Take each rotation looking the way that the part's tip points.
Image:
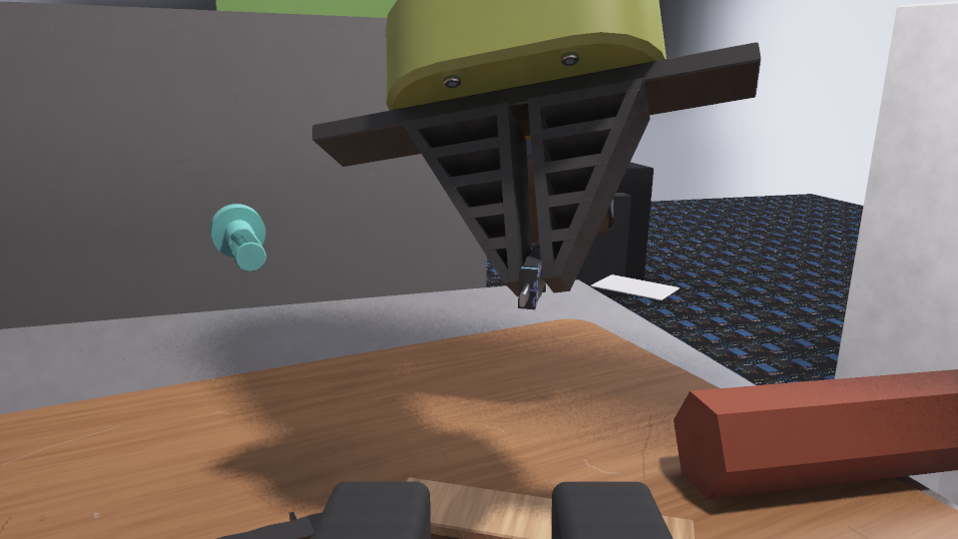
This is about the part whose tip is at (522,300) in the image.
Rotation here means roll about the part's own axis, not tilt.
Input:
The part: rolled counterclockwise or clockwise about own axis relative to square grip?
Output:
counterclockwise
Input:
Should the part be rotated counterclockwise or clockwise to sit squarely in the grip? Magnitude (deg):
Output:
clockwise, 12 deg
